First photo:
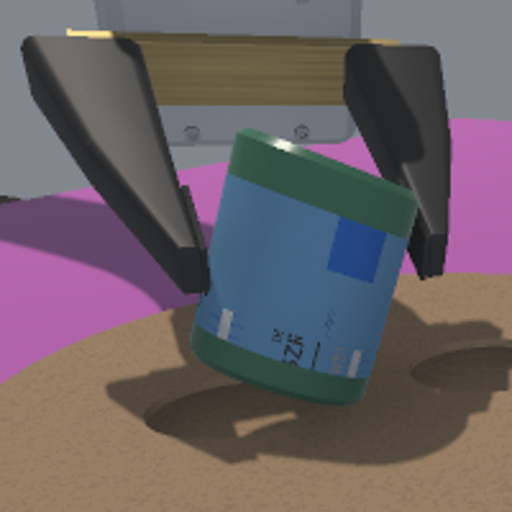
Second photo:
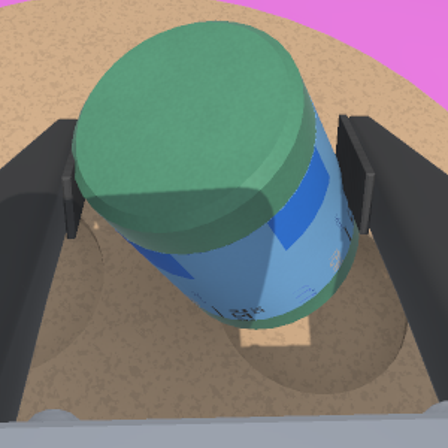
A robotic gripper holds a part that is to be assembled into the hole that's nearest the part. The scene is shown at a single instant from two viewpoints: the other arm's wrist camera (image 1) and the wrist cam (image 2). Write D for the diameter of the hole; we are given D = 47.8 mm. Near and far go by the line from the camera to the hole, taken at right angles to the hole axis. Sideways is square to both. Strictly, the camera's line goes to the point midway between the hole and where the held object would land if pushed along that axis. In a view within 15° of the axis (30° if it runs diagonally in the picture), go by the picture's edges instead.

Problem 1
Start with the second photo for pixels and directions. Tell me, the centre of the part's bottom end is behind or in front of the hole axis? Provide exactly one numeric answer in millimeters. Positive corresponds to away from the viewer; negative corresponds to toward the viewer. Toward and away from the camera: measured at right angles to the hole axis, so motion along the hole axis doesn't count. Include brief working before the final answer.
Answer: The second photo: leading end at [265, 236], hole at [311, 293]
The first photo: leading end at [277, 377], hole at [233, 404]
Let g be the gap along the axis, d the offset away from the second photo's camera, and s the offset to the right in the second photo
s ≈ -15.1 mm
In the second photo it looks 7.6 mm out along the axis: 0.47 g + 0.88 d + 0.08 s = 7.6
In the first photo it looks 5.3 mm out along the axis: 0.94 g - 0.32 d + 0.11 s = 5.3
Solving: g = 9.1 mm, d = 5.1 mm
Final answer: 5.1
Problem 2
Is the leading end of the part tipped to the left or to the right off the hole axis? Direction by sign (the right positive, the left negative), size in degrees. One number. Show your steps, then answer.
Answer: Leading end at [265, 236]
50 mm back along its center line: [191, 129]
If it were straight, that would be at [302, 105]
The difference has a component of 94.7 px to the left
At about 5.18 px/mm, that's 94.7 / 5.18 = 18.3 mm
Its top leans asin(18.3 / 50) = 21° that way, so its leading end points to the right
Final answer: 21
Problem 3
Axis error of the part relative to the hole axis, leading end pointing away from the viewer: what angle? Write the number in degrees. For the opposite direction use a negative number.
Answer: 14
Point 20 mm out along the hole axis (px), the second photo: [328, 254]
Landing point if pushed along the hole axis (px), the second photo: [260, 254]
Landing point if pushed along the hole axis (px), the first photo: [283, 409]
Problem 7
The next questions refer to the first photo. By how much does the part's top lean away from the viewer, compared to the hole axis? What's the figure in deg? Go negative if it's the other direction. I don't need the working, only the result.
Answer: 6
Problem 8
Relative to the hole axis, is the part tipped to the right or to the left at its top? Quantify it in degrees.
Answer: 24° right
